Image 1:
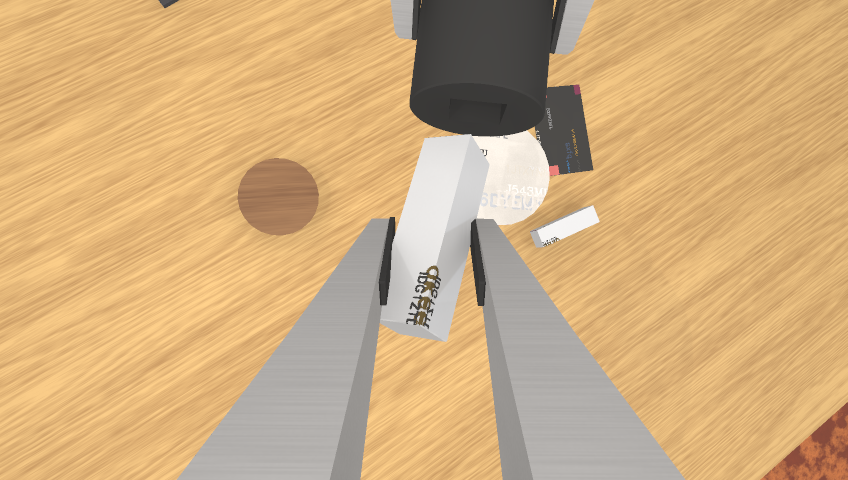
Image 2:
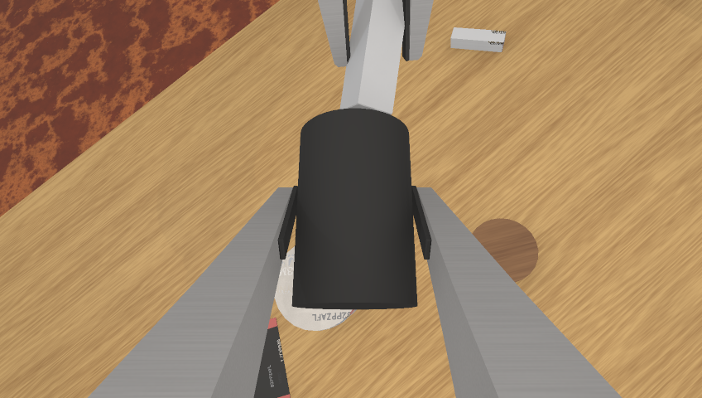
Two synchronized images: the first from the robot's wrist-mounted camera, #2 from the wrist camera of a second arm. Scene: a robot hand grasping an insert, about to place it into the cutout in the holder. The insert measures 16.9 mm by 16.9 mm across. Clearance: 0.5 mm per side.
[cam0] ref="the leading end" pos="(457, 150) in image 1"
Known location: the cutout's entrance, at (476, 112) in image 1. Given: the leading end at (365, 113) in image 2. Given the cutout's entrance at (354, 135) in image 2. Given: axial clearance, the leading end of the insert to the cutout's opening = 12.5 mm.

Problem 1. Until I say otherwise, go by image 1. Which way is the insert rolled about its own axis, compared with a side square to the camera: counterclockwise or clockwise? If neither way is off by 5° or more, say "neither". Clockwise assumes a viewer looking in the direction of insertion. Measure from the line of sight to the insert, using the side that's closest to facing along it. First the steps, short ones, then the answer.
Across its leading end, its midline runs from (436, 152) to (480, 149)
Square to the camera, that would run from (433, 144) to (482, 157)
So it's rolled about 33° counterclockwise
Final answer: Counterclockwise
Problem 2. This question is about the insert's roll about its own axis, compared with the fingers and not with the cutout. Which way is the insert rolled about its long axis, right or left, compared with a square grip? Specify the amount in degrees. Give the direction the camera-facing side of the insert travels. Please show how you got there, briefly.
Across its leading end, its midline runs from (436, 152) to (480, 149)
Square in the fingers, that would run from (433, 145) to (482, 155)
So it's rolled about 27° left
Final answer: Left, 27°
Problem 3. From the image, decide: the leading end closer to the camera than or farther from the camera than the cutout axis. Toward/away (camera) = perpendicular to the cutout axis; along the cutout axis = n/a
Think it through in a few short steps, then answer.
Image 1: leading end at (457, 150), cutout at (476, 112)
Image 2: leading end at (365, 113), cutout at (354, 135)
Let g be the gap along the axis, d the offset away from image 1's camera, and s the offset to the right in image 1
s ≈ -4.8 mm
In image 1 it looks 12.8 mm out along the axis: 0.92 g + 0.38 d + 0.01 s = 12.8
In image 2 it looks 9.6 mm out along the axis: 0.89 g - 0.46 d + 0.02 s = 9.6
Solving: g = 12.6 mm, d = 3.3 mm
Final answer: Farther
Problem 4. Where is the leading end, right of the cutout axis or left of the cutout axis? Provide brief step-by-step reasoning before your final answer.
Leading end at (457, 150), cutout at (476, 112)
Gap along the axis ≈ 12.5 mm
Pushed straight in, it lands at (461, 114)
Its miss has a component of 14.2 px left
Scale that way ≈ 2.99 px/mm
Offset = 14.2 / 2.99 = 4.7 mm
Final answer: Left
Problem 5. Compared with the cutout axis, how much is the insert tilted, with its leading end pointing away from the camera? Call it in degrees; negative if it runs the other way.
15
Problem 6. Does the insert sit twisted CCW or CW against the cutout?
It sits twisted 30° CCW.
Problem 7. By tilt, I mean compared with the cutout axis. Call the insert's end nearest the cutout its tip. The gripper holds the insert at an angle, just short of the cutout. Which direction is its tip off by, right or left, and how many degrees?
Right, 8 degrees
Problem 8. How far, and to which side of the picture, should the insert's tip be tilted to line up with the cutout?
8° to the left
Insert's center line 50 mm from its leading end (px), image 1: (419, 290)
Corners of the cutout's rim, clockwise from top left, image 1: (450, 98), (507, 104), (499, 125), (448, 119)
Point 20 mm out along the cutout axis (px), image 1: (470, 170)
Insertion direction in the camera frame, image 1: [0.11, -0.99, 0.12]
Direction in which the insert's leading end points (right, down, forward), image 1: [0.25, -0.90, 0.36]
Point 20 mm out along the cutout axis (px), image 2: (354, 93)
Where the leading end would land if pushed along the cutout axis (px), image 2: (365, 139)
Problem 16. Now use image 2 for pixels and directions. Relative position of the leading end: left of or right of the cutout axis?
Right
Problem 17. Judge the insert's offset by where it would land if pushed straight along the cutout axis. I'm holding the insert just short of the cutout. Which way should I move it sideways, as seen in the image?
Left.
